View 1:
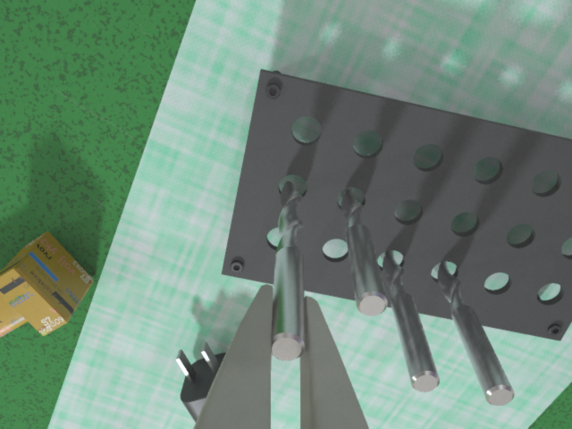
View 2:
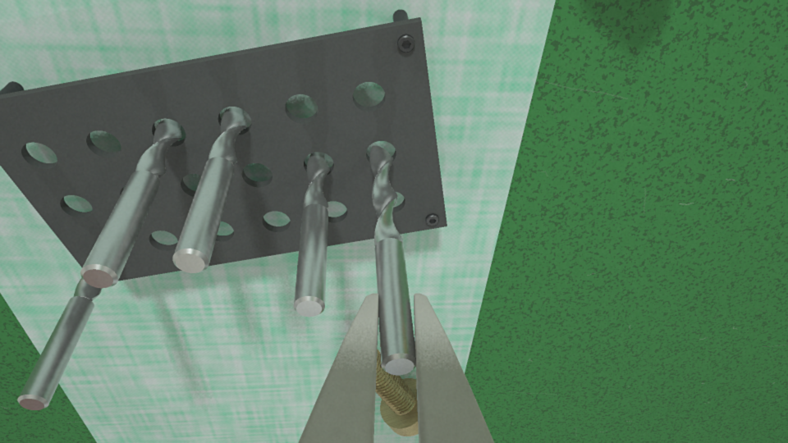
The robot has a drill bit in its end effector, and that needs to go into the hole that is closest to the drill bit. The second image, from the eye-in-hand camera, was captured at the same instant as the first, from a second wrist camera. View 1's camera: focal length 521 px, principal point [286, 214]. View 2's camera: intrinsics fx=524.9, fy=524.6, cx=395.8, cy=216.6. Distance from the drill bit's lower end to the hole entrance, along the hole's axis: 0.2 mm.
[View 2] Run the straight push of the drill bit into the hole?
Yes. It's lined up and straight, so push it straight in.
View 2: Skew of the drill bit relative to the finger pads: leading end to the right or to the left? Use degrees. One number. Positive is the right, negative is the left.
-4
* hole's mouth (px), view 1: [292, 188]
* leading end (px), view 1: [292, 190]
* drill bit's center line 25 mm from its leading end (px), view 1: [290, 221]
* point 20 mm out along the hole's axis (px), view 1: [291, 212]
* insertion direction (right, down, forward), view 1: [0.03, -0.45, 0.89]
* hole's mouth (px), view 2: [381, 153]
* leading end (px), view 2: [381, 152]
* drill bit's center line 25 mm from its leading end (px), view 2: [384, 196]
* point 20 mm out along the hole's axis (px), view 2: [384, 188]
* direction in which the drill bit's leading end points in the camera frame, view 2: [-0.07, -0.65, 0.76]
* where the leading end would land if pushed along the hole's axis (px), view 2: [380, 152]
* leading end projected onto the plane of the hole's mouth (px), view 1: [292, 189]
